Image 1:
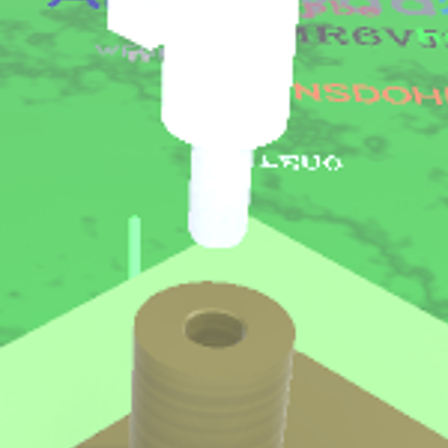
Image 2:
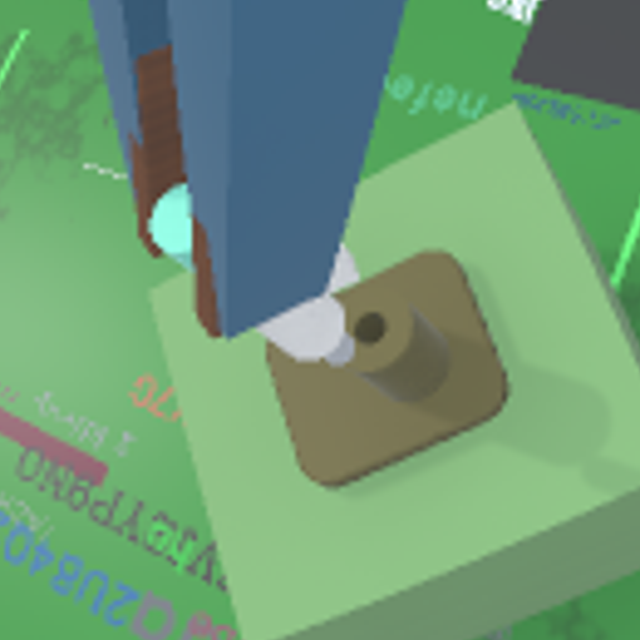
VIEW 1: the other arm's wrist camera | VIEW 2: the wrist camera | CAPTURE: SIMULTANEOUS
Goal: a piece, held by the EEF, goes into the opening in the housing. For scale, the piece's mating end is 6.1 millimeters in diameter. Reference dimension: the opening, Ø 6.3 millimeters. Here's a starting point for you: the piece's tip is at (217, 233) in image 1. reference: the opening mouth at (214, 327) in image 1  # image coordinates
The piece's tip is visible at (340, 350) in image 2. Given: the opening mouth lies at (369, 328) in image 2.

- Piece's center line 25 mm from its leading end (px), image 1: (231, 10)
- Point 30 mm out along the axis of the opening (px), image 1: (234, 62)
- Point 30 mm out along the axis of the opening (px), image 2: (306, 274)
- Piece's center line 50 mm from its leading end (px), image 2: (219, 247)
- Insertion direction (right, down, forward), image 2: [0.45, 0.37, 0.81]
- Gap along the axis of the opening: 0.71 cm
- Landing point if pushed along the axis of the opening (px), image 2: (355, 361)
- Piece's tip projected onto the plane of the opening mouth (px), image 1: (212, 290)

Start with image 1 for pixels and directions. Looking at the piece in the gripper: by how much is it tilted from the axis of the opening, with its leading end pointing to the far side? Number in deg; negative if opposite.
1

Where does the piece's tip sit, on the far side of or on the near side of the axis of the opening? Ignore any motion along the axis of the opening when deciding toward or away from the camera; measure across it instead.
Far side

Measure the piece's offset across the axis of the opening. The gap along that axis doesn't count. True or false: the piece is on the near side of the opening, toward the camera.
False

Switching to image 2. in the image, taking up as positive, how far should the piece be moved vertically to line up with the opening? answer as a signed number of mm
+6.0 mm

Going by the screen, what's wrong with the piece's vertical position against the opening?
It's low
